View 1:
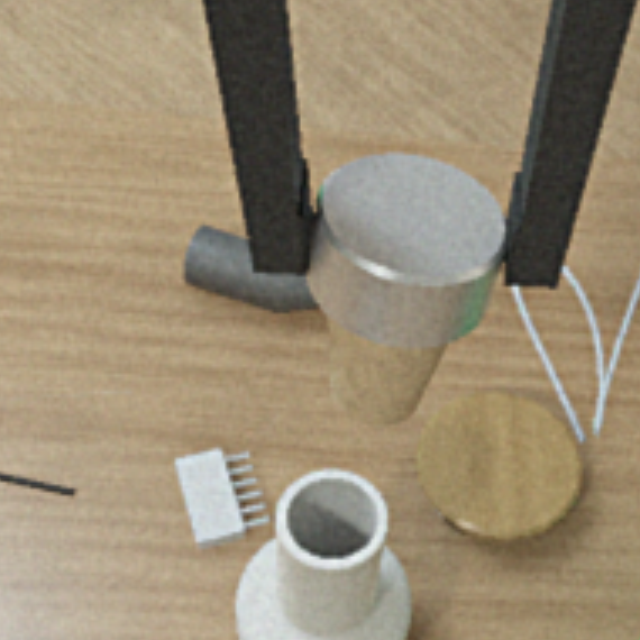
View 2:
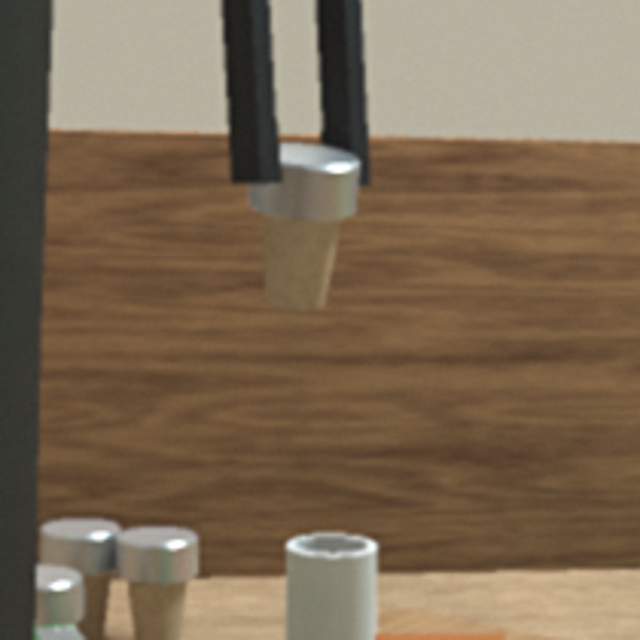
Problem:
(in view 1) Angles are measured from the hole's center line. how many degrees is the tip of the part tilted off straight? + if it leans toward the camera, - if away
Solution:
+8°
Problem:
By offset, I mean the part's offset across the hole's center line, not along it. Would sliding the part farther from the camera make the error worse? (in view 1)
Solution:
No
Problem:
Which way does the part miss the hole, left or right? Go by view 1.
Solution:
right
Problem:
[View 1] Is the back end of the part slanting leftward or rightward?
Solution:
It slants rightward.
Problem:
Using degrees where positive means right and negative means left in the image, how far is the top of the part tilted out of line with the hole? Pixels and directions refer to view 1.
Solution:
4°
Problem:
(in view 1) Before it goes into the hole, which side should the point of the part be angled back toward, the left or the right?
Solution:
It should be angled back toward the right.
